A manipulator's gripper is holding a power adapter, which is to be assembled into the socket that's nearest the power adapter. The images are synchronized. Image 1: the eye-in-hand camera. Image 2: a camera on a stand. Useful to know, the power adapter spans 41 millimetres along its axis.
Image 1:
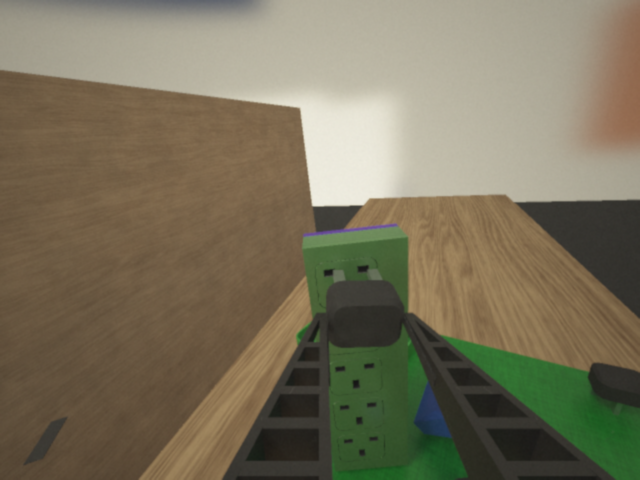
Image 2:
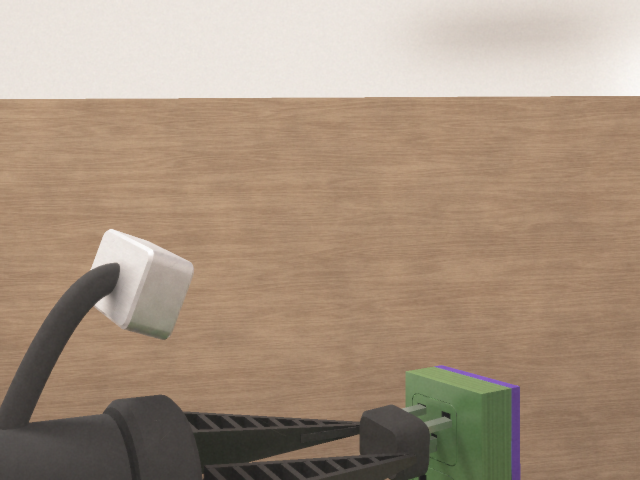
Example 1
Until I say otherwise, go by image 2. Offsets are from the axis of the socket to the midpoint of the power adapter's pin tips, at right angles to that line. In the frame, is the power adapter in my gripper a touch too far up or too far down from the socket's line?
down

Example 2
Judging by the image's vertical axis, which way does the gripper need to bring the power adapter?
Up

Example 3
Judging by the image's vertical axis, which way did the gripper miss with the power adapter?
Down

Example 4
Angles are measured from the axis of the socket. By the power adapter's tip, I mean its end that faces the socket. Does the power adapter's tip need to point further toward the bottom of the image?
Yes

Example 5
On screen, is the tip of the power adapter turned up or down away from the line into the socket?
up

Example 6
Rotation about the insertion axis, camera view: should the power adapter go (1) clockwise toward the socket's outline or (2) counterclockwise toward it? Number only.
2

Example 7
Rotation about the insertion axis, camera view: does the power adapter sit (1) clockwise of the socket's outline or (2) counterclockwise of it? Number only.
1

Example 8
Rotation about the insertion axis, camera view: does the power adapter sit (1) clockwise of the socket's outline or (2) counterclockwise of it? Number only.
1

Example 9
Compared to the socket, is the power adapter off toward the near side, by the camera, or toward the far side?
Toward the near side, 4.0 mm.

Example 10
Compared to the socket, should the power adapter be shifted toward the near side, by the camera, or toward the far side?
Toward the far side, 4.0 mm.
